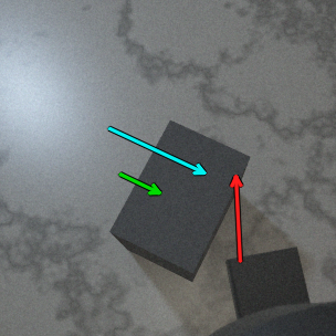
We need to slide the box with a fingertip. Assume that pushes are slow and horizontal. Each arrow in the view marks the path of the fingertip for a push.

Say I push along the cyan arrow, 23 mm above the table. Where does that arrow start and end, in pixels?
From [109, 128] to [204, 172]

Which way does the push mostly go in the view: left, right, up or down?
right

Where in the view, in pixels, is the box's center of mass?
[182, 208]

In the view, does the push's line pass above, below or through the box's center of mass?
Above it

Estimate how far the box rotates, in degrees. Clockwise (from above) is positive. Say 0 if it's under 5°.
41
